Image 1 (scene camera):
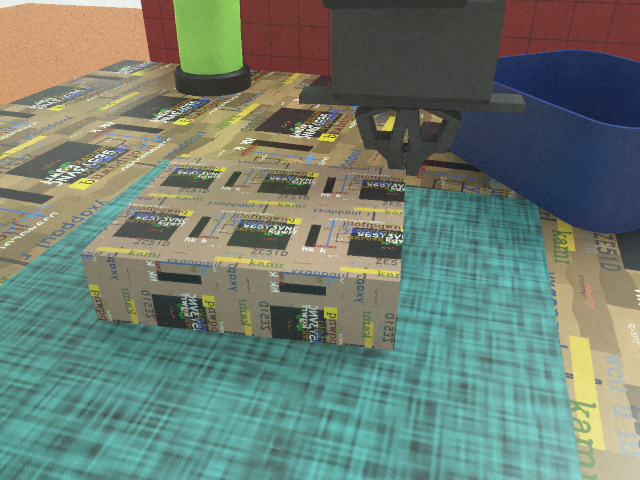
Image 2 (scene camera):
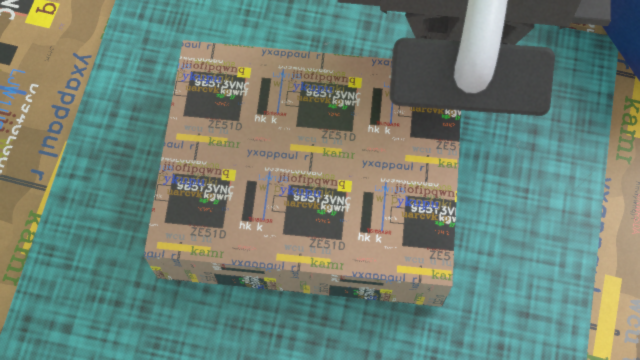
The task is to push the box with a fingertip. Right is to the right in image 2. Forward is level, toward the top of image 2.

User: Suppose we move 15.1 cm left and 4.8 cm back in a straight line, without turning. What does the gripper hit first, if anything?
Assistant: The box
